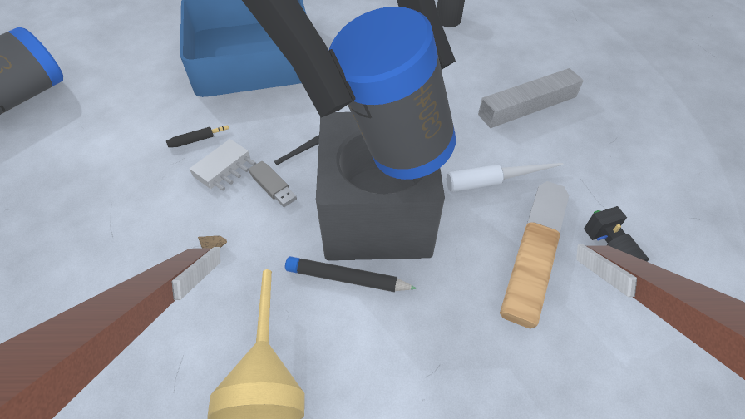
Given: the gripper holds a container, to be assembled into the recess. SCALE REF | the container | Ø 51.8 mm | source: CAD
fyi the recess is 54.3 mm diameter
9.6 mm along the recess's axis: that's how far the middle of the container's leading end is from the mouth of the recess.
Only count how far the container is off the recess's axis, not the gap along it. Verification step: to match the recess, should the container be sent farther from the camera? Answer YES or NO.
NO
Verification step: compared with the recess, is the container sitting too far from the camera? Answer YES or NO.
YES
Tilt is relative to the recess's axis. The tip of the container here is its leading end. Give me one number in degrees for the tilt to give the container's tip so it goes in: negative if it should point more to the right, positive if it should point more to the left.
+16°
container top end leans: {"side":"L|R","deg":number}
{"side":"L","deg":16}
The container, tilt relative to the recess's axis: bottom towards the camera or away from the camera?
away
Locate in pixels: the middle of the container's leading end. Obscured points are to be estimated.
[413, 146]
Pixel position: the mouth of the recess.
[382, 158]
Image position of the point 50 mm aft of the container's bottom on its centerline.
[393, 87]
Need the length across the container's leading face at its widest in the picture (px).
78 px
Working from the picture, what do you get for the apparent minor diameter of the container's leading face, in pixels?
59 px
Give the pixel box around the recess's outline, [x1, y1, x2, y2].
[339, 128, 425, 191]
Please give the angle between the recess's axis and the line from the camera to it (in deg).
43 deg
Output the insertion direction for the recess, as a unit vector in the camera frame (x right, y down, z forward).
[-0.01, 0.60, 0.80]
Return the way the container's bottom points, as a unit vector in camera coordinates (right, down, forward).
[0.28, 0.52, 0.81]
